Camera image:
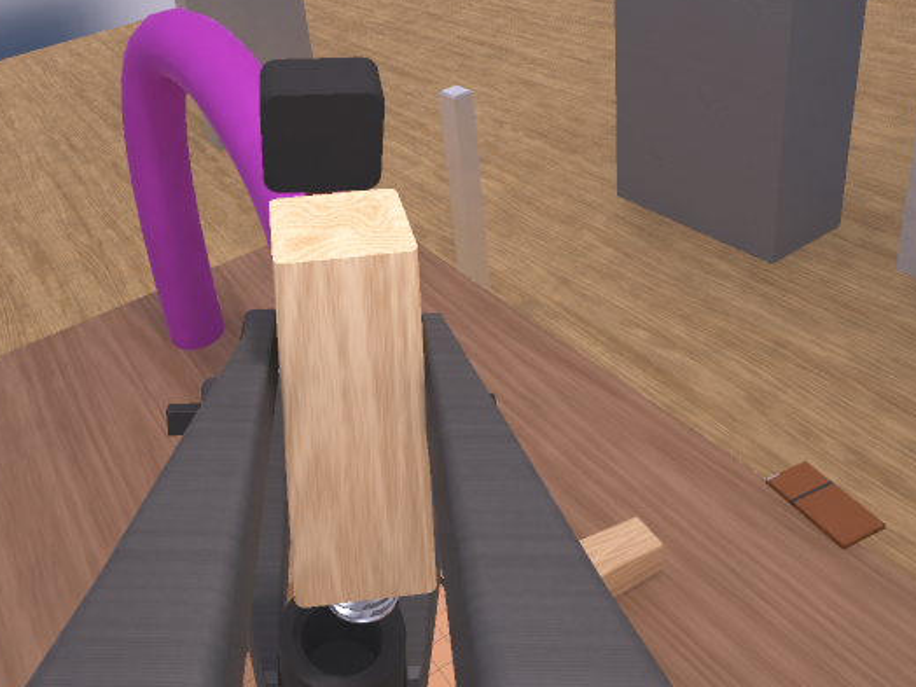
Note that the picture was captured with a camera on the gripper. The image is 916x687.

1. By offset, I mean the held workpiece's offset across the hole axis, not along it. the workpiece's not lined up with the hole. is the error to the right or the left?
to the right
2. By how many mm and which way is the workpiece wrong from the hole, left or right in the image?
4 mm right
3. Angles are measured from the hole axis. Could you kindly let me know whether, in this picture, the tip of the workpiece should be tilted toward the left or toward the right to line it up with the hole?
The tip should be tilted toward the left.
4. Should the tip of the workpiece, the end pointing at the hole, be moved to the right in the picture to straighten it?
No
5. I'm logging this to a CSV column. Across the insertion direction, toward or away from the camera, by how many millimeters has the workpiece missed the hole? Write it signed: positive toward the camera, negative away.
-4
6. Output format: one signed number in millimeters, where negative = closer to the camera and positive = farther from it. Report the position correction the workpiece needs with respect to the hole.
-4
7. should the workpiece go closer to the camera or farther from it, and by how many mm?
closer to the camera, 4 mm
